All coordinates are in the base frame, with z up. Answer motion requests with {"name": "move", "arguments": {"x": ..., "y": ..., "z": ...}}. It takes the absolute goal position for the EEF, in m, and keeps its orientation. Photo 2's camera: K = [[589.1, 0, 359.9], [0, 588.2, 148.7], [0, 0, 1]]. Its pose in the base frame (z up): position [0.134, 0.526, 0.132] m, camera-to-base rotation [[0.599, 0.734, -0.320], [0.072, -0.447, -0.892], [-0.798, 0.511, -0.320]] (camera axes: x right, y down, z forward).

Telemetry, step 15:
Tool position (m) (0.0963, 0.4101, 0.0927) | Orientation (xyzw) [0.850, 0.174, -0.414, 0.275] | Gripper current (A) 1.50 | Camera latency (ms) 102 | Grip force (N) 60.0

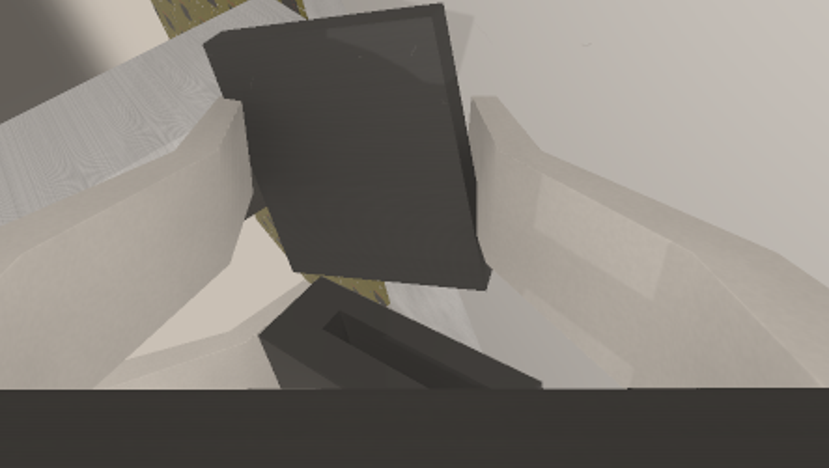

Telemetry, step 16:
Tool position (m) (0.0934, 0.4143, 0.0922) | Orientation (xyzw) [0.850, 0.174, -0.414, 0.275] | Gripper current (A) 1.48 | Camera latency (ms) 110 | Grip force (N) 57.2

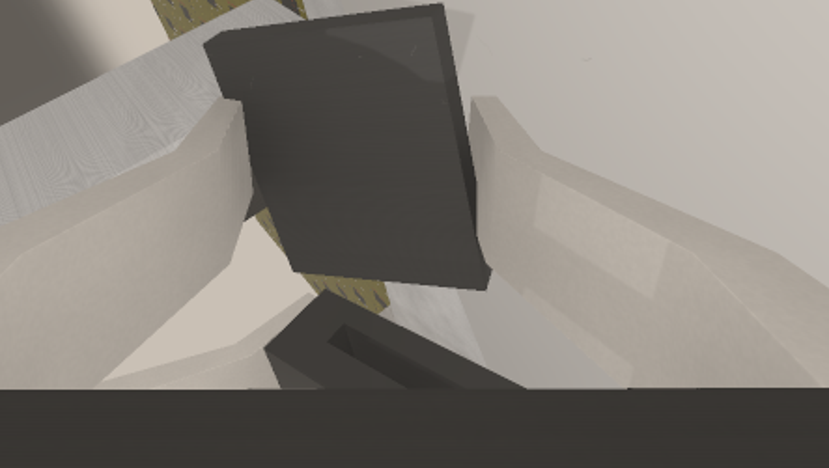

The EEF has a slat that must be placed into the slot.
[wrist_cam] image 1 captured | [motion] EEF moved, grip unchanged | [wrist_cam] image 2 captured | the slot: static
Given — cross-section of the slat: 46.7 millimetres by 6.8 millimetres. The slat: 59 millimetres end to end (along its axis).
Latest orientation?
[0.850, 0.174, -0.414, 0.275]

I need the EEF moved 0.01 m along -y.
{"name": "move", "arguments": {"x": 0.0934, "y": 0.4043, "z": 0.0922}}

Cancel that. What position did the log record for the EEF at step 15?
(0.0963, 0.4101, 0.0927)

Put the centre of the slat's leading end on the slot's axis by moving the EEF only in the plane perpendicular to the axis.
{"name": "move", "arguments": {"x": 0.0971, "y": 0.4173, "z": 0.0960}}
